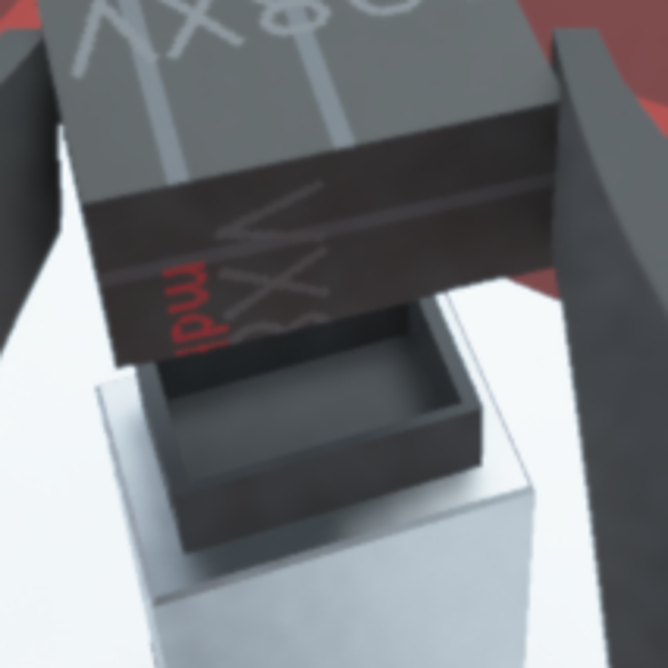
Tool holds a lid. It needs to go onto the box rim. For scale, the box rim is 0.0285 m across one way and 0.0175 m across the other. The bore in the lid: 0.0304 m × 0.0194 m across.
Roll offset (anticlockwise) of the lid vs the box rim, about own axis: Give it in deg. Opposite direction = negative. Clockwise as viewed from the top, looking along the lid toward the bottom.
-2

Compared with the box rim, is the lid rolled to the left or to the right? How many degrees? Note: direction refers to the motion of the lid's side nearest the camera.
2° left

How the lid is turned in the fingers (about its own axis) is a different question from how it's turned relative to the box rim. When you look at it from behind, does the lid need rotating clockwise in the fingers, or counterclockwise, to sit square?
clockwise

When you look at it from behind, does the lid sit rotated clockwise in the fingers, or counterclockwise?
counterclockwise

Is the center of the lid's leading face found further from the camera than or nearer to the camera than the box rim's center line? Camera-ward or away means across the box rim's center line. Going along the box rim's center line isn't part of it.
nearer

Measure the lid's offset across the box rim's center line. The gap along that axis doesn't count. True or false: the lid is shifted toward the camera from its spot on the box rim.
True

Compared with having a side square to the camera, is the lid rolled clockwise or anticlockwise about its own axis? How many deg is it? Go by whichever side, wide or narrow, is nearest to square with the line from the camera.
11° anticlockwise

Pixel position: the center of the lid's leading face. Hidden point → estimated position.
(303, 211)

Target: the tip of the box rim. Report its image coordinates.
(304, 374)

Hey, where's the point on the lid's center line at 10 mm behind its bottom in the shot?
(297, 121)

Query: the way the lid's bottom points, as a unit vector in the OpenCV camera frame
[0.00, 0.72, 0.70]

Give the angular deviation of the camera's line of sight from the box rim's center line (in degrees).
36

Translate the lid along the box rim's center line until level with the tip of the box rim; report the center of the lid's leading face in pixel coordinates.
(320, 422)
